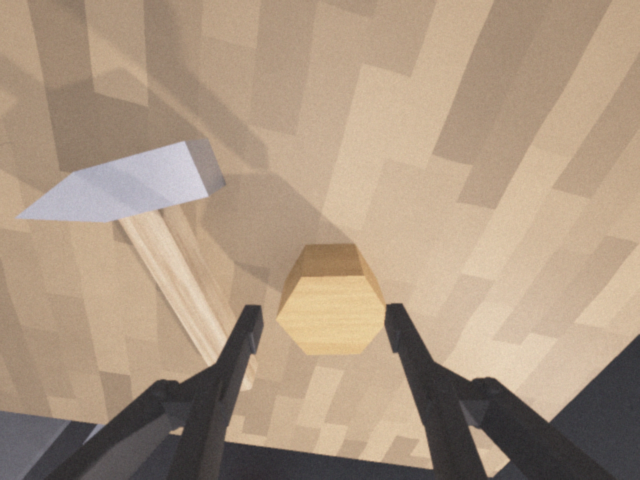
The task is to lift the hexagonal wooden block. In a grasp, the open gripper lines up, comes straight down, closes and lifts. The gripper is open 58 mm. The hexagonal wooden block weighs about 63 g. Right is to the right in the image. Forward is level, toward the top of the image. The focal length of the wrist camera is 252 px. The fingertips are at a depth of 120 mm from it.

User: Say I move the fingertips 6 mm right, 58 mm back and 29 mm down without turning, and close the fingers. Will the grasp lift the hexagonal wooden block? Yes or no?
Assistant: No

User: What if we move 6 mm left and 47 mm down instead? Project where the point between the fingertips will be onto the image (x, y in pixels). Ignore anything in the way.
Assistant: [313, 264]

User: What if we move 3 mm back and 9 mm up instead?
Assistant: [323, 334]

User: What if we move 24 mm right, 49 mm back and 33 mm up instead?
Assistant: [379, 452]

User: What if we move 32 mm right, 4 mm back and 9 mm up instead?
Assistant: [393, 335]

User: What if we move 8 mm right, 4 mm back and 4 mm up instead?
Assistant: [341, 327]

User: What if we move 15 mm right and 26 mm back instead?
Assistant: [352, 353]

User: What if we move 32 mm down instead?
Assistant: [323, 277]

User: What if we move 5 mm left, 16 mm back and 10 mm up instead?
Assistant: [313, 356]
